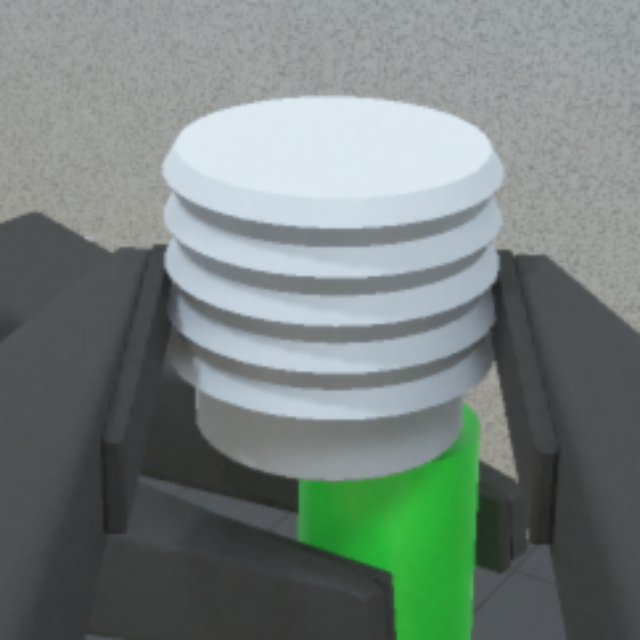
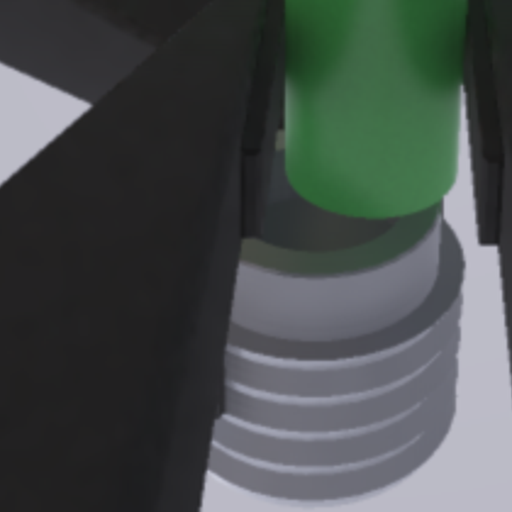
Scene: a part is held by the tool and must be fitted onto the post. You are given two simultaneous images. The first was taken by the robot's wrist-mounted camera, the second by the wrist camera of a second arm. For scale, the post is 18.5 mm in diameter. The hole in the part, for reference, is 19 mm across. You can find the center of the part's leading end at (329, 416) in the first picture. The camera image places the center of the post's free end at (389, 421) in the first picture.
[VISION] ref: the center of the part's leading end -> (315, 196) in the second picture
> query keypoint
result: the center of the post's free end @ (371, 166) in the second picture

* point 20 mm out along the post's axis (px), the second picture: (368, 315)
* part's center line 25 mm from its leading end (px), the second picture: (312, 380)
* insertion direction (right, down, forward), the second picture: [0.02, -0.91, -0.42]
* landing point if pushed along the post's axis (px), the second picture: (315, 182)
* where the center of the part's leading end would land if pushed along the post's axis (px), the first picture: (328, 432)

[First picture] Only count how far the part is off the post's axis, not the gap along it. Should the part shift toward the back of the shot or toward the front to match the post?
Toward the back

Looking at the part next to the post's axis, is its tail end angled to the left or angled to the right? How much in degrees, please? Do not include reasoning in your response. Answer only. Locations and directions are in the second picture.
0°

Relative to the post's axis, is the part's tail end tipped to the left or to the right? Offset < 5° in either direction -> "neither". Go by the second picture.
neither
